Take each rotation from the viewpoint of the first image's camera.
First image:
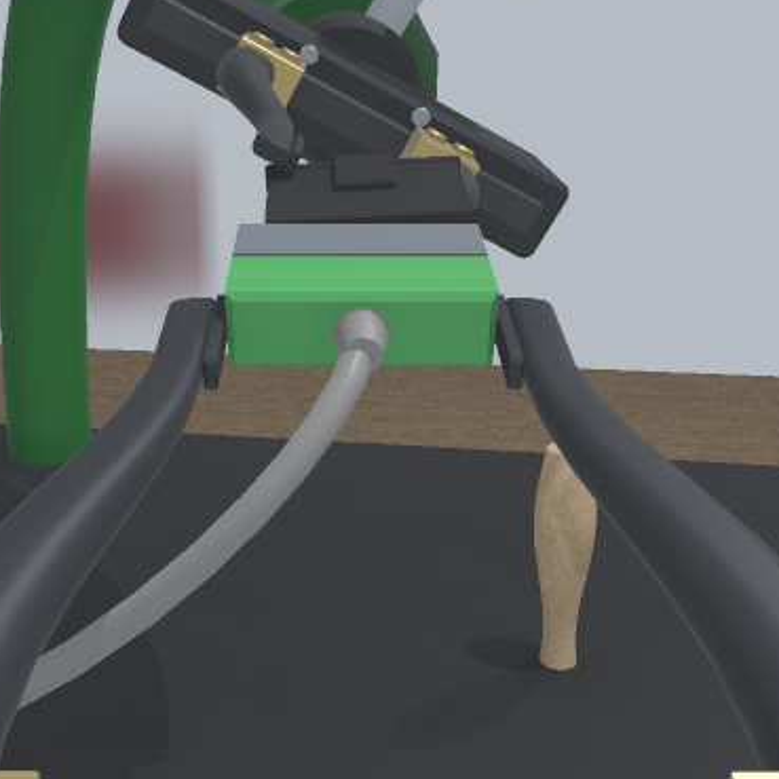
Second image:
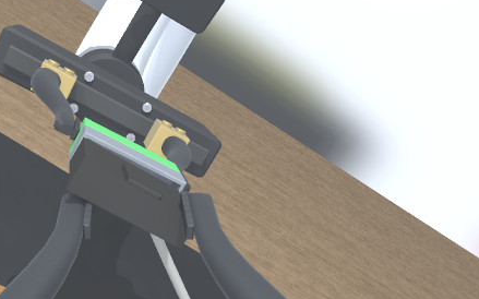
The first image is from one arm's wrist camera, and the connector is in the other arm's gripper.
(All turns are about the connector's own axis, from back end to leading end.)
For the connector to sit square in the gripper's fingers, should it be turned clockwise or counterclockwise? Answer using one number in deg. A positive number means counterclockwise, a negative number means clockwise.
-31
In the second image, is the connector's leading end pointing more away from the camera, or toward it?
Away
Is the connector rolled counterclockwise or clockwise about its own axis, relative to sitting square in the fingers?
Counterclockwise
